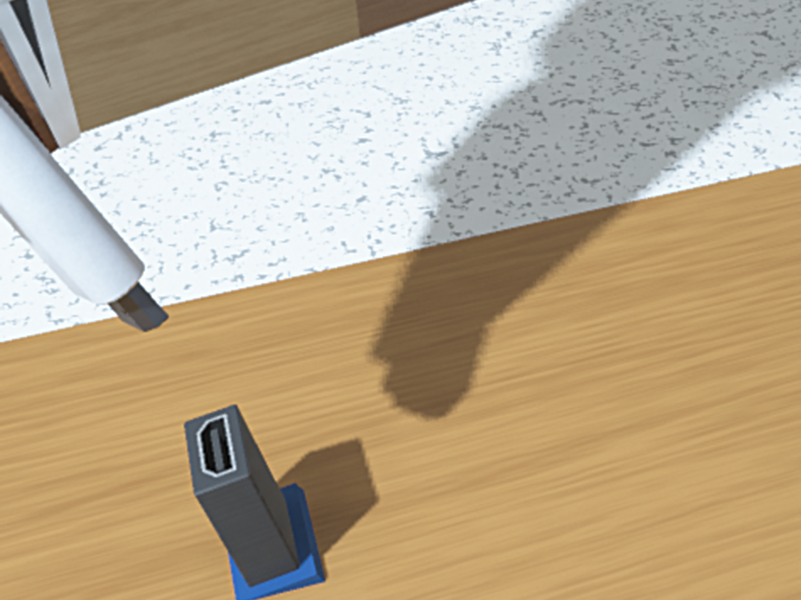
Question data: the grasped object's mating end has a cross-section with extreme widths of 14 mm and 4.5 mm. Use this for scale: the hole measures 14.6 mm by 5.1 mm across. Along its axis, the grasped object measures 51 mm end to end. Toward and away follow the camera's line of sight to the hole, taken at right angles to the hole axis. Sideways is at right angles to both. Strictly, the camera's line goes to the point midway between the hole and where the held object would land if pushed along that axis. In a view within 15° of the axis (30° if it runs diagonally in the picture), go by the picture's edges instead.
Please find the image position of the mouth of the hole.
(215, 446)
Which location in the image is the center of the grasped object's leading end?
(143, 318)
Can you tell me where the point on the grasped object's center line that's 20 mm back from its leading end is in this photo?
(65, 230)
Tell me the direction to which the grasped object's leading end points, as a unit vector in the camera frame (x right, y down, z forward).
[0.44, 0.70, 0.55]
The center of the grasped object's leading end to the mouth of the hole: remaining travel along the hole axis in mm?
34 mm
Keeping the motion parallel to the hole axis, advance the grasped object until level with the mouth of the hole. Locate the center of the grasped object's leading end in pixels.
(215, 449)
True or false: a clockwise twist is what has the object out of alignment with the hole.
False
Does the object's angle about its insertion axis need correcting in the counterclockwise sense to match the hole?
No.
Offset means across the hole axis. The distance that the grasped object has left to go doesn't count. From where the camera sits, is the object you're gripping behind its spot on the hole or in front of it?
In front
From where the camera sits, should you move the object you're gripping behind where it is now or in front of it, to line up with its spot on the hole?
Behind
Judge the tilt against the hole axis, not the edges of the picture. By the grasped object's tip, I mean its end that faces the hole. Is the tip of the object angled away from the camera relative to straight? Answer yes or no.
no
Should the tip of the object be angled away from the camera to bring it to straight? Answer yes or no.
yes
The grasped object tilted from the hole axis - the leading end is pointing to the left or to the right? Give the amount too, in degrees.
12 deg right
